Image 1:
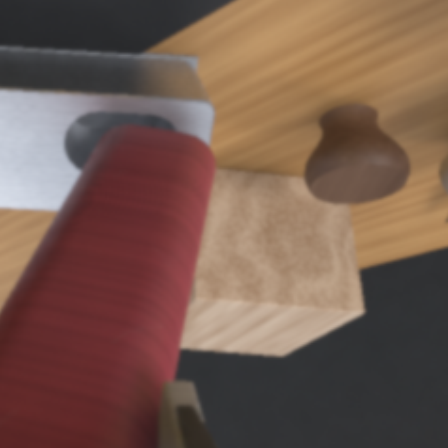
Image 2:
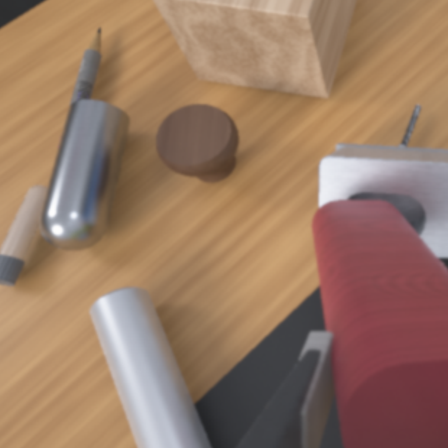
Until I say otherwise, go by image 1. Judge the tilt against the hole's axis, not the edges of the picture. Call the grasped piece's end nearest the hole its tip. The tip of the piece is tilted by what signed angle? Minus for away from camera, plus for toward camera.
-4°

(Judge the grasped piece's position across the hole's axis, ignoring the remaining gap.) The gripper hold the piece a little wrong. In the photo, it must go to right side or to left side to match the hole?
Left side

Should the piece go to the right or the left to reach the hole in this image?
The left

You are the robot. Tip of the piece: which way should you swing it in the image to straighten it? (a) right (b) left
b
